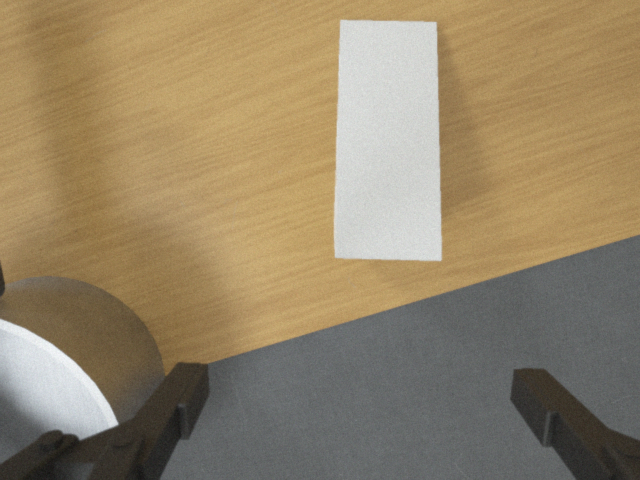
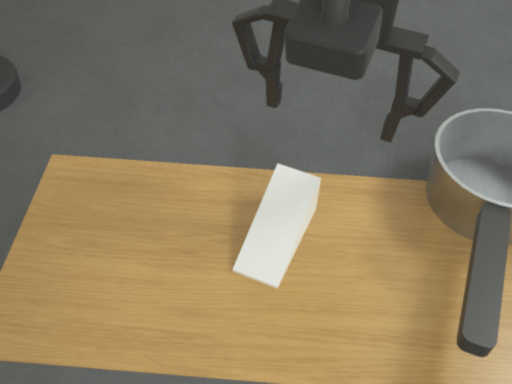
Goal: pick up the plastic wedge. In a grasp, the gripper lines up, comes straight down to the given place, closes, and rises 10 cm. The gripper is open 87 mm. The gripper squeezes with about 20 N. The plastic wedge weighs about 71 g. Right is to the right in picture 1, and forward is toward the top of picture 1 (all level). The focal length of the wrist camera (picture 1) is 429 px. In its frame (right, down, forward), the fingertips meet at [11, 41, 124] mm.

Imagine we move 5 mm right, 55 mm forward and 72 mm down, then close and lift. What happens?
It's held firmly, and lifts cleanly.

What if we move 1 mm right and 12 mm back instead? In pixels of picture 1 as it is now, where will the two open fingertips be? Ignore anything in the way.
[213, 413] and [509, 419]

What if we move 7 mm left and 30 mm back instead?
[192, 465] and [477, 471]

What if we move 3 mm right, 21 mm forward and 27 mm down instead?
[234, 280] and [492, 283]

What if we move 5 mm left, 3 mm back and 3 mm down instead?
[195, 383] and [488, 388]

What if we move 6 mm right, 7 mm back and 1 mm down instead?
[230, 398] and [527, 403]

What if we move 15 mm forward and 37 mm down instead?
[234, 286] and [472, 290]

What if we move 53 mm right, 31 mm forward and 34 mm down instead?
[382, 246] and [635, 249]
